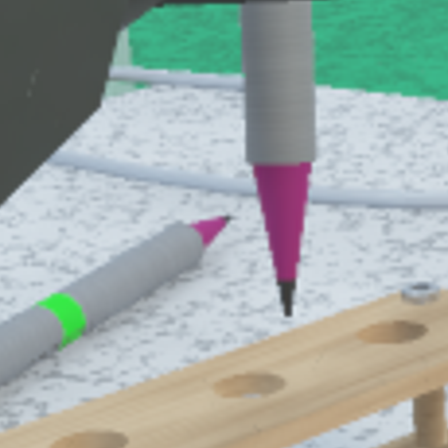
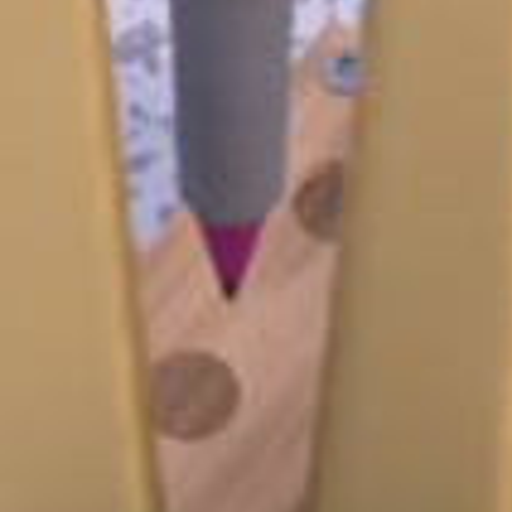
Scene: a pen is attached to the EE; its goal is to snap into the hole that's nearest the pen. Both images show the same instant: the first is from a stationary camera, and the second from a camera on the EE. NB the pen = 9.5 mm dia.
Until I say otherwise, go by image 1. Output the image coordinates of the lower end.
[288, 317]
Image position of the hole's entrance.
[248, 385]
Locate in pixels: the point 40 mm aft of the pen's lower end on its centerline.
[276, 20]
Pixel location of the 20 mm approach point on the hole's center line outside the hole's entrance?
[235, 242]
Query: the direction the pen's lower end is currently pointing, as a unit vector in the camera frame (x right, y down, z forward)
[0.04, 0.99, 0.14]
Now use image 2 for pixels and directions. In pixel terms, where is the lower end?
[230, 298]
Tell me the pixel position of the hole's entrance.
[188, 395]
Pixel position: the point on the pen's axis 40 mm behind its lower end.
[231, 51]
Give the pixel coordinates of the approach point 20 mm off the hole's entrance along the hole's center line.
[183, 333]
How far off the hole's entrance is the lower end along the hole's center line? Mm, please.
6.9 mm
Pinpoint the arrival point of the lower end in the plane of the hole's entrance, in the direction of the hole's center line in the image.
[230, 320]
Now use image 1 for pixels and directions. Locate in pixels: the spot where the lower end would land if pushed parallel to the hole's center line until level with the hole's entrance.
[292, 364]
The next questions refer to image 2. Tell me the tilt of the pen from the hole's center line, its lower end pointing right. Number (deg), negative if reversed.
-1
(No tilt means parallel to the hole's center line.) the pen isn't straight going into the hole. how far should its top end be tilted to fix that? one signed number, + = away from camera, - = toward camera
-10°
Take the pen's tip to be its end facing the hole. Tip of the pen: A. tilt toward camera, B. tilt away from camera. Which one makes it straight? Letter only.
B
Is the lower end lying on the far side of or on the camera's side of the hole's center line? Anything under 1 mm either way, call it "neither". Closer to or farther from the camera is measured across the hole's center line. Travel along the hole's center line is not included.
Far side
